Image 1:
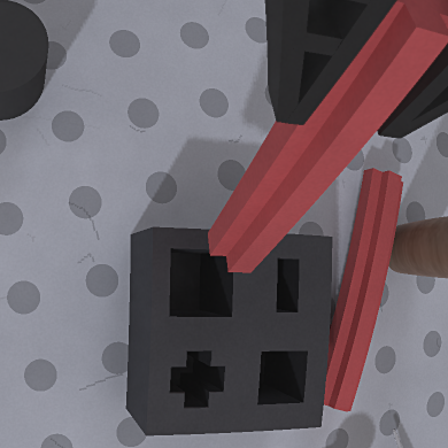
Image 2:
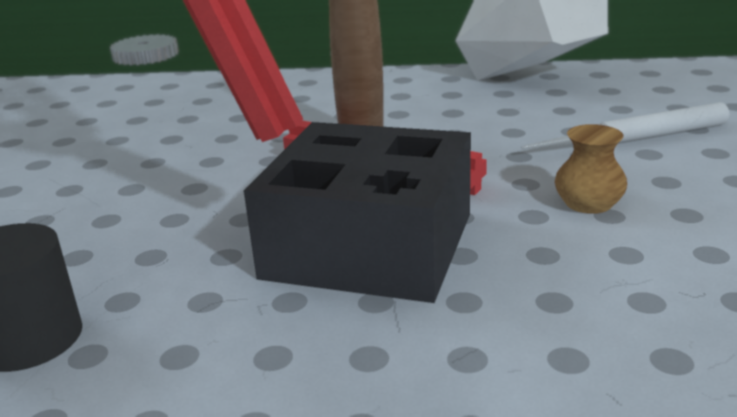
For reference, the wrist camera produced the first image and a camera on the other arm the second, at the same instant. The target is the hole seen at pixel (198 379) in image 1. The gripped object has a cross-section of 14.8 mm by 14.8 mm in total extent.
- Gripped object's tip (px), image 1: (236, 245)
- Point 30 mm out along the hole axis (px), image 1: (237, 404)
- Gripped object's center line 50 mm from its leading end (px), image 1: (318, 133)
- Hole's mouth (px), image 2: (391, 181)
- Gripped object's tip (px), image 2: (279, 129)
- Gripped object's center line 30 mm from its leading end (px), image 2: (234, 39)
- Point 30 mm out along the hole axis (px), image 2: (387, 83)
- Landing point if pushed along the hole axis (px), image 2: (284, 164)
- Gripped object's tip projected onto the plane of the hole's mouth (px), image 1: (220, 246)
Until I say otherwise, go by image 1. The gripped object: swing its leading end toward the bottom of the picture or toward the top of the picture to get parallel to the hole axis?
Up
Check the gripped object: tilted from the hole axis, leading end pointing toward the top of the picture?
No
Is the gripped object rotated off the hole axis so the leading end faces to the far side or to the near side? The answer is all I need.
Far side
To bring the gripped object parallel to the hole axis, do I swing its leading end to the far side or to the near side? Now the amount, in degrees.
Near side, 7°
